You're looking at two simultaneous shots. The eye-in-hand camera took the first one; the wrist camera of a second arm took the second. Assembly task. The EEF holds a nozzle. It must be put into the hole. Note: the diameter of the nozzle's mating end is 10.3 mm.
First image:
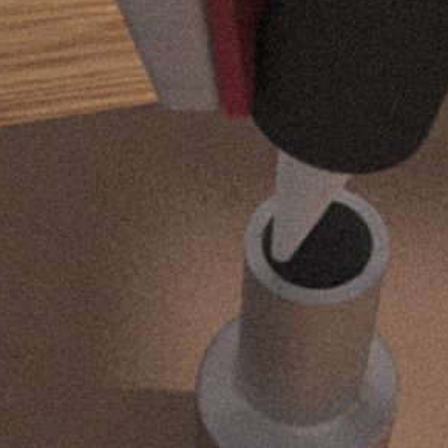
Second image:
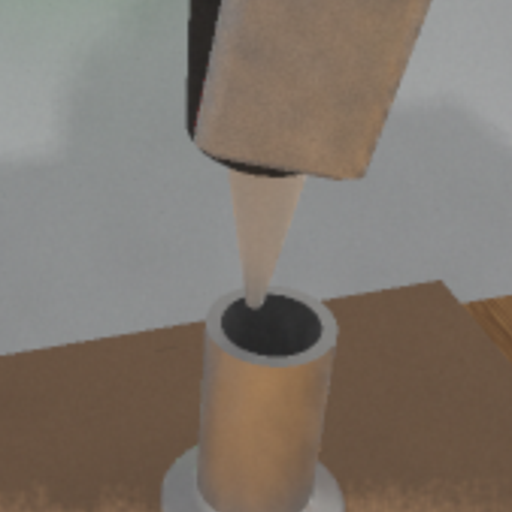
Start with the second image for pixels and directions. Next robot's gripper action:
Swing the nozzle's back end 8° to the far side, pivoting on its bottom. Move the nozzle 2 mm right and 4 mm to the near side. Then guide it straight in.

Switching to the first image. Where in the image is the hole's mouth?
(317, 242)

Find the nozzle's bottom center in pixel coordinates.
(281, 253)

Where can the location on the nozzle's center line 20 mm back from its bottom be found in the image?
(321, 144)

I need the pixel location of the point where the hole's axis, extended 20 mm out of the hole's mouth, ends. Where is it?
(332, 128)

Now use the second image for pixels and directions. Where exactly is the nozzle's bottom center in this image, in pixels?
(254, 302)

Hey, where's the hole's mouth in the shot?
(271, 324)

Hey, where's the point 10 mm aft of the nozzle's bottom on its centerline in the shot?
(260, 243)

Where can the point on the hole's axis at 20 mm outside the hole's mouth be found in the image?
(286, 183)

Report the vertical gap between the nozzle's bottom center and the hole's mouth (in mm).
0

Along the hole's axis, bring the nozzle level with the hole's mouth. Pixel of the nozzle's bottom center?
(254, 304)

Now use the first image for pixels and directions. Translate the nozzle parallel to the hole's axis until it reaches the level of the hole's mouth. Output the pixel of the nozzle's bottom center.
(281, 254)

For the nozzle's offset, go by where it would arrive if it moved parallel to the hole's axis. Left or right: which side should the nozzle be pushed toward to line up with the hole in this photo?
right
